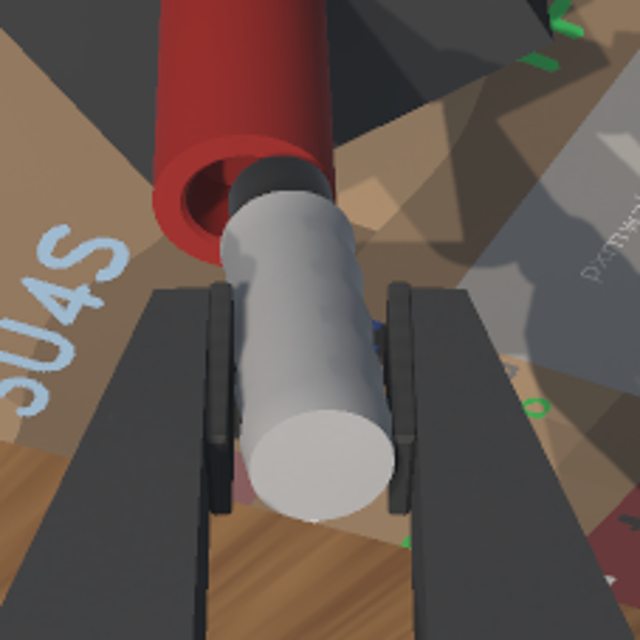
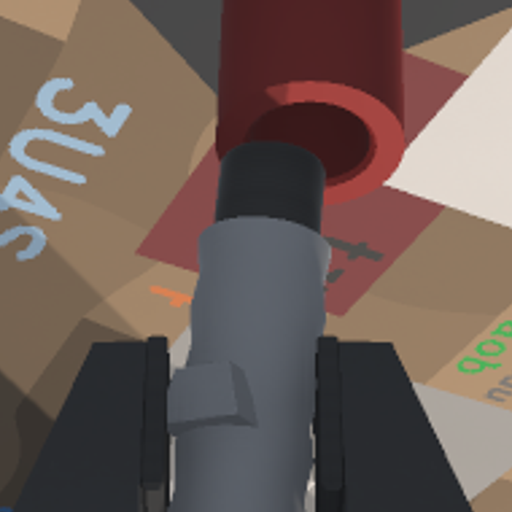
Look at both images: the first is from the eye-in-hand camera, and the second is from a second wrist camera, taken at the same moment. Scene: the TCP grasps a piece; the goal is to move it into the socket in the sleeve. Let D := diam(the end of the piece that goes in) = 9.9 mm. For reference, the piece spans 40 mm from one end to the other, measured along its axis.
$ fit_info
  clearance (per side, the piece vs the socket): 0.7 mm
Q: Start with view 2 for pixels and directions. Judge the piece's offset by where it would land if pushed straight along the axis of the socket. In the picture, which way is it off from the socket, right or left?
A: left
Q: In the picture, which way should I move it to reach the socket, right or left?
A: right
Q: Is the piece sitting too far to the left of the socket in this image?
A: Yes
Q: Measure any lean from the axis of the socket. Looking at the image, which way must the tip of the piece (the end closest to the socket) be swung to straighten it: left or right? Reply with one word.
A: left
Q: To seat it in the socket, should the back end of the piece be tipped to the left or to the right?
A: right
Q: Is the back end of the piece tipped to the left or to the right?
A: left
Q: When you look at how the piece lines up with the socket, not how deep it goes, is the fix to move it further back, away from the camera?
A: No
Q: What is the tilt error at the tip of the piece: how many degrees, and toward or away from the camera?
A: 11° toward the camera
